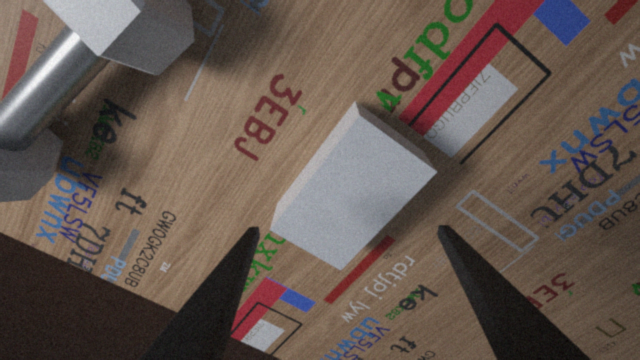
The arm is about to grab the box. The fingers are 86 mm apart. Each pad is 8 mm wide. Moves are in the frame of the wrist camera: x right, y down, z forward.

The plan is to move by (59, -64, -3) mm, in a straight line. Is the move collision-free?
Yes.

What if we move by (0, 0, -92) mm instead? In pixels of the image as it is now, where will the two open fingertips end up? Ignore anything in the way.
(175, 303) and (610, 303)

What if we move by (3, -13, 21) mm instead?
(272, 201) and (428, 200)

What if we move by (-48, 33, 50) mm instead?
(199, 269) and (333, 269)

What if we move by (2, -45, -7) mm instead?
(260, 136) and (446, 133)
